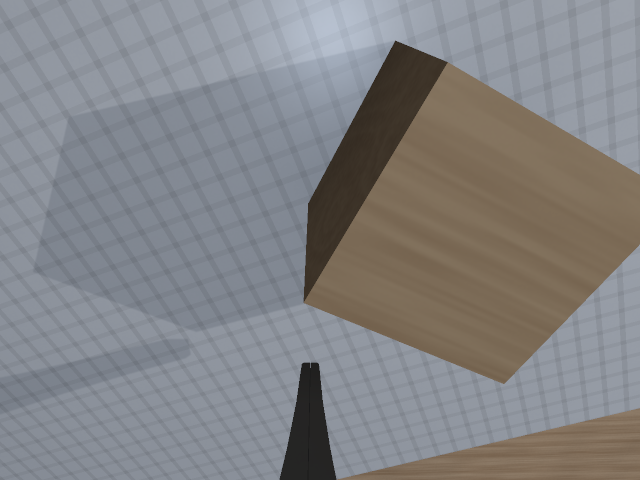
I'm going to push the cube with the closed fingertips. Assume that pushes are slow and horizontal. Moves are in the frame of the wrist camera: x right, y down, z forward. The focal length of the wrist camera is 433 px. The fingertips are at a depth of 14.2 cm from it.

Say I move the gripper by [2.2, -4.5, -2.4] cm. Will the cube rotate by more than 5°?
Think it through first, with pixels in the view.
The push goes from [310, 371] to [388, 233].
In the view, it goes mostly up.
The center of mass is at [446, 202].
The push's line passes left of the center of mass.
Pushing up, left of the center of mass, turns it clockwise.
Answer: Yes.

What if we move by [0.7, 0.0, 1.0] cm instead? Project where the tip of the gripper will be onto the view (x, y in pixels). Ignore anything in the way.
[330, 363]

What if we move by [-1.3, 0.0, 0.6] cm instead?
[273, 366]

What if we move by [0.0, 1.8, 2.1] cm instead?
[311, 401]
